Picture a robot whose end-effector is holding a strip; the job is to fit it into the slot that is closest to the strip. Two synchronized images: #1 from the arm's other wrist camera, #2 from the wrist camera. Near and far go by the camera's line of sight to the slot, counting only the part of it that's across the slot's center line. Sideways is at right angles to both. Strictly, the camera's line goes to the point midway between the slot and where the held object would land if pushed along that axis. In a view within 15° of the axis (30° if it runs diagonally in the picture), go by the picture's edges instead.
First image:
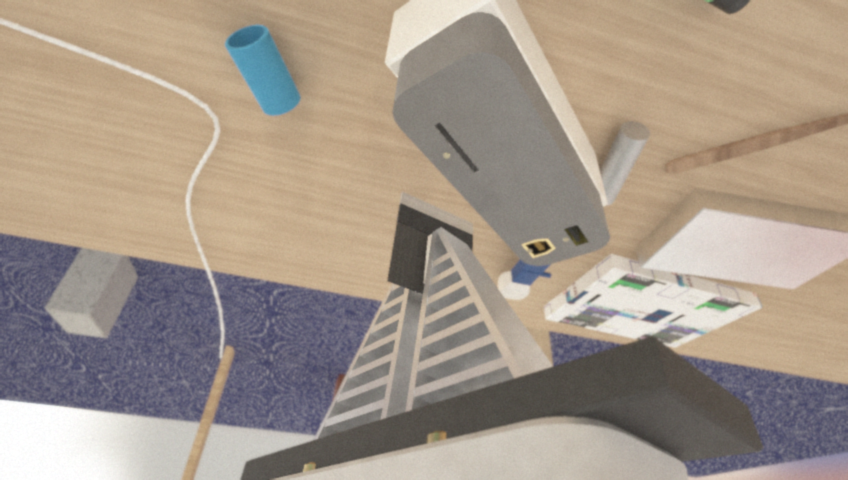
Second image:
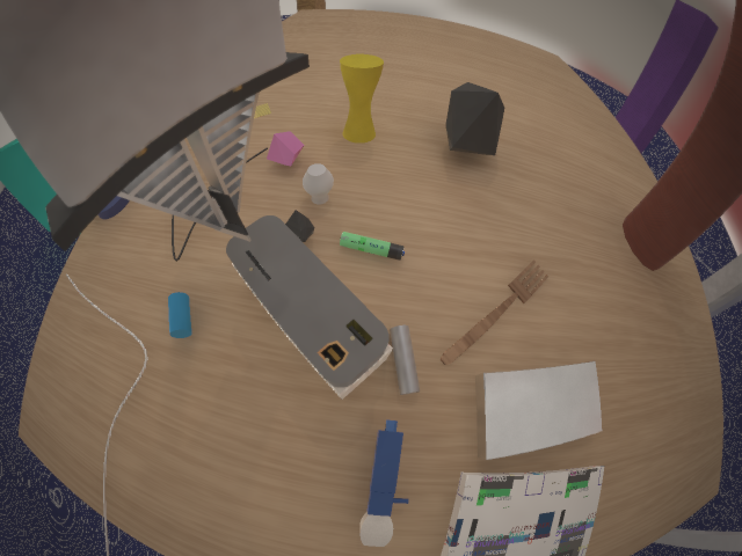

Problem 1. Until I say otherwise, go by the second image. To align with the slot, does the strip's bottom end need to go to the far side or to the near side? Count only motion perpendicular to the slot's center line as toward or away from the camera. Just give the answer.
near side
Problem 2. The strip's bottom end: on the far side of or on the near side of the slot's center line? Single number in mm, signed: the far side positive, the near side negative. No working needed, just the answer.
4.0
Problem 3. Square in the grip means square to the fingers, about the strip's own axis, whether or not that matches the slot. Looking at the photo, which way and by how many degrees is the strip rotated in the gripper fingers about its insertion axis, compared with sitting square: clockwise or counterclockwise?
counterclockwise, 12.7°
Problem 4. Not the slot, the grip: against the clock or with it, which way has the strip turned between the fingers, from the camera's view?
against
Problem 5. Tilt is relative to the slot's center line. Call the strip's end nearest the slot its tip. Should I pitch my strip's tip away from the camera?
Yes.
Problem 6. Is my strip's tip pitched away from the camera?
No.
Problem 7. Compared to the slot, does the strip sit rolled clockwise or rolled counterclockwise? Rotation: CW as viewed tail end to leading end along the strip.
counterclockwise
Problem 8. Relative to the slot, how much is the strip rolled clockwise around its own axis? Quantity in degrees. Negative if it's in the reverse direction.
-25.8
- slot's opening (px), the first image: x=458, y=149
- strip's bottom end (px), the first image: x=438, y=209
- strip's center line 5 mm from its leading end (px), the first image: x=436, y=223
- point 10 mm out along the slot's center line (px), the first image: x=457, y=173
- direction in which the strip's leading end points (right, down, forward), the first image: [0.07, -0.77, 0.64]
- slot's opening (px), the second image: x=257, y=264
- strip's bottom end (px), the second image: x=232, y=234
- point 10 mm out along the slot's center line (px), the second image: x=252, y=254
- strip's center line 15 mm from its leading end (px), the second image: x=219, y=211
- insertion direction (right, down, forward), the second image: [-0.04, 0.46, 0.89]
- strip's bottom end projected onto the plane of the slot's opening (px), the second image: x=248, y=262
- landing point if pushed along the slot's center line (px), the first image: x=441, y=144
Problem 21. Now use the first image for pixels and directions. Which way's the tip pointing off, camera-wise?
Away from the camera.
